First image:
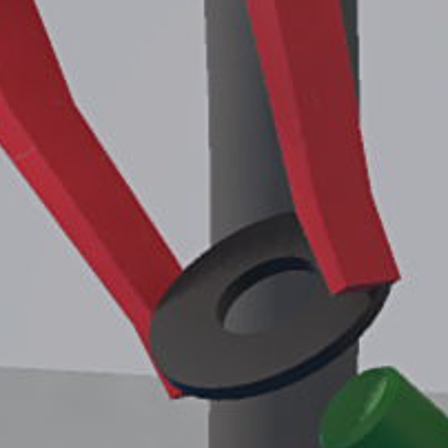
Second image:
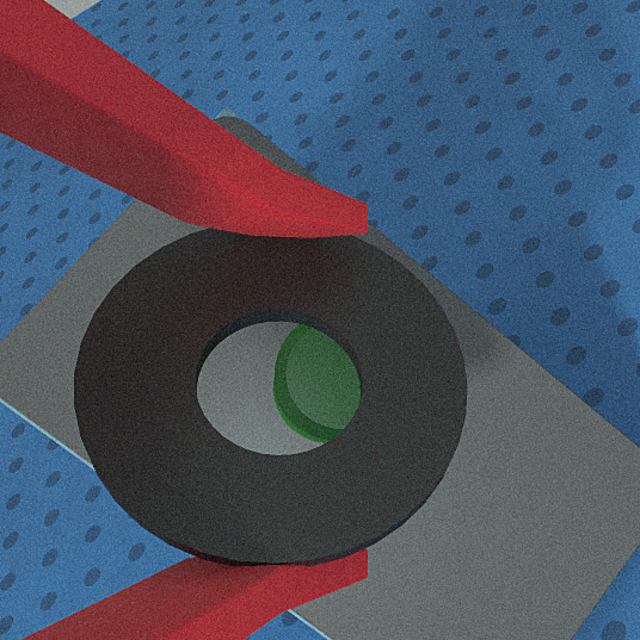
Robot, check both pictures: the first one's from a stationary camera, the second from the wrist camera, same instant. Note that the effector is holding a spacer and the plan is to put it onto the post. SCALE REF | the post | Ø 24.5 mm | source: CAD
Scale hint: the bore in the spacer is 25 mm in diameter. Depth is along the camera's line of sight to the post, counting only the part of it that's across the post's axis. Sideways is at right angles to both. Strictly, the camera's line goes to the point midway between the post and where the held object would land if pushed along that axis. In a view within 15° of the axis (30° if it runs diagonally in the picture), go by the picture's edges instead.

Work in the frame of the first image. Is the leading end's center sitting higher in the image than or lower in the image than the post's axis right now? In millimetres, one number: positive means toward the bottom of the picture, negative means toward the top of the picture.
-4.2
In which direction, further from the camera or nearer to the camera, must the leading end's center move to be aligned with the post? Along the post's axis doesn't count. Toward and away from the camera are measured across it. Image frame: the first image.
nearer
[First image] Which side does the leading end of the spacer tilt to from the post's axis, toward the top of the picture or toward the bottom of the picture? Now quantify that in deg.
down, 15 degrees
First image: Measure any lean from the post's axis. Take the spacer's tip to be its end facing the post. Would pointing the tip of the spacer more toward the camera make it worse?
No
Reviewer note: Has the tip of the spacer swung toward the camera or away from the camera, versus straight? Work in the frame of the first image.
The tip has swung 14° away from the camera.
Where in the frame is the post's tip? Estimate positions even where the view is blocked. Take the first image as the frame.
(353, 402)
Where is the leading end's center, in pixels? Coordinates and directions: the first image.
(274, 308)
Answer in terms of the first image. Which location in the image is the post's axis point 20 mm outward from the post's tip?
(291, 348)
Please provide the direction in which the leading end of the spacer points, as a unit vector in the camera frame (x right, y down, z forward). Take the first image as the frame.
[0.31, 0.68, 0.66]
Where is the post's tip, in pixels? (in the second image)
(343, 374)
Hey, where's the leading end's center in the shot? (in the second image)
(280, 391)
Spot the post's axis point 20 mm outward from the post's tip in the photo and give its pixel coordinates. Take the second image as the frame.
(352, 365)
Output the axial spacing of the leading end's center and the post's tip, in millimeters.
24.7 mm
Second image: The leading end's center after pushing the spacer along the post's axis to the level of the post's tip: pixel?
(278, 399)
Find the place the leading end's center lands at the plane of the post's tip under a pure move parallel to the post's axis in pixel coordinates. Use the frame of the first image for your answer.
(349, 375)
